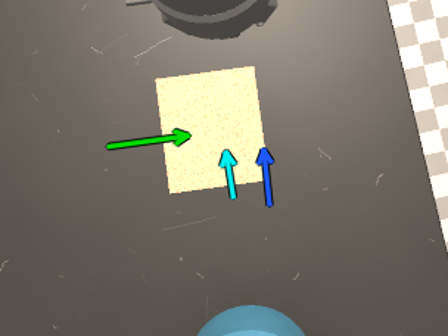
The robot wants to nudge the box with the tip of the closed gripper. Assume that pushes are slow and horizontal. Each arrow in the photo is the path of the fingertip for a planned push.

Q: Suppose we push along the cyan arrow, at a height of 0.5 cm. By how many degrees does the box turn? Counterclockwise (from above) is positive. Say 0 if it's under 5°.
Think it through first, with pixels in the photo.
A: The push goes from (233, 197) to (226, 152).
In the photo, it goes mostly up.
The center of mass is at (217, 127). Projected to the push's height, it's at (221, 125).
The push's line passes through the center of mass.
Pushing up, through the center of mass, slides it with almost no turn.
Answer: 0
